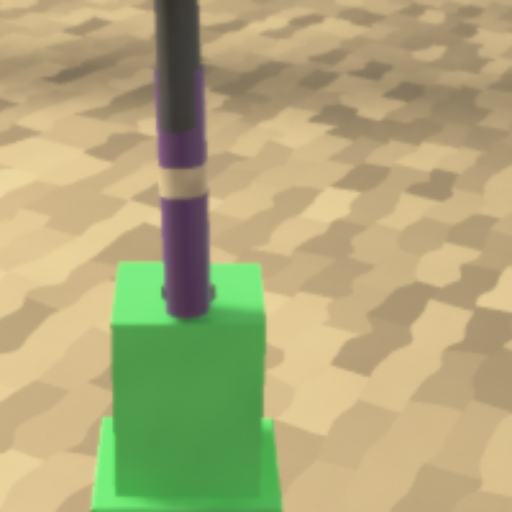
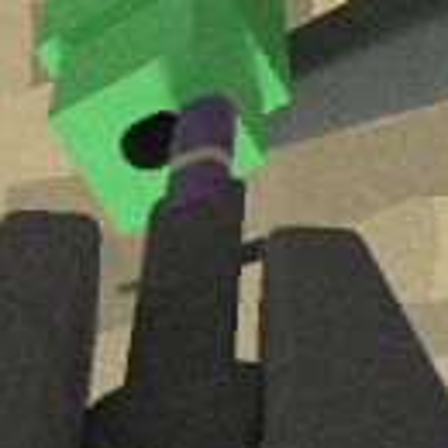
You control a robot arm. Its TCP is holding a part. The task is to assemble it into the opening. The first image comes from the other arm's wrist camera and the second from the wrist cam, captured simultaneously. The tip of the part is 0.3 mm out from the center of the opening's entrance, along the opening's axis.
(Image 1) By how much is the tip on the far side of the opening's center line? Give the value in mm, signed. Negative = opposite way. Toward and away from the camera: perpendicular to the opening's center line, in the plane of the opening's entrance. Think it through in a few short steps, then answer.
Image 1: tip at x=188, y=309, opening at x=188, y=291
Image 2: tip at x=206, y=115, opening at x=156, y=141
Let g be the gap along the axis, d the offset away from image 1's camera, and s the offset to the right in image 1
s ≈ 0.0 mm
In image 1 it looks -1.1 mm out along the axis: 0.94 g + 0.35 d = -1.1
In image 2 it looks 3.1 mm across the axis (right is positive): -0.81 d - 0.59 s = 3.1
Solving: g = 0.3 mm, d = -3.8 mm
=> -3.8
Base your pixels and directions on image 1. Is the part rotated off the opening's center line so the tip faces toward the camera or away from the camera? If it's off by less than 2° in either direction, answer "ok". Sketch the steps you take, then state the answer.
If it were straight, the part would be seen about 69° from end-on
It's seen about 73° from end-on
Its tail end leans 73 - 69 = 4° away from the camera, so its tip points toward the camera
=> Toward
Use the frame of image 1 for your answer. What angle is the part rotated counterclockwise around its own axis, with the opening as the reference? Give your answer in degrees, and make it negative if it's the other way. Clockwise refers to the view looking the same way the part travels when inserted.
-7
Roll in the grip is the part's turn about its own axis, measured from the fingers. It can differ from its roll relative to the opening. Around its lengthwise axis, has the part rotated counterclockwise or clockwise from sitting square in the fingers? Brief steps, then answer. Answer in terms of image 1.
Across its tip, its midline runs from x=167, y=309 to x=210, y=308
Square in the fingers, that would run from x=170, y=306 to x=207, y=311
So it's rolled about 26° counterclockwise
=> Counterclockwise
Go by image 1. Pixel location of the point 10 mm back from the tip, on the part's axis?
x=182, y=144
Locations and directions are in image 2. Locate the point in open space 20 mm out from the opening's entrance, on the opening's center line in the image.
x=142, y=280
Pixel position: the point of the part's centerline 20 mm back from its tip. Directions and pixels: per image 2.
x=189, y=275
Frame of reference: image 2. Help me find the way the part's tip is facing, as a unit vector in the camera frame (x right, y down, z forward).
[0.06, -0.52, 0.85]
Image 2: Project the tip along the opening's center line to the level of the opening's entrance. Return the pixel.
x=206, y=114
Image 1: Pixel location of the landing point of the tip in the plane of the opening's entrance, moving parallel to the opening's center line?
x=188, y=313
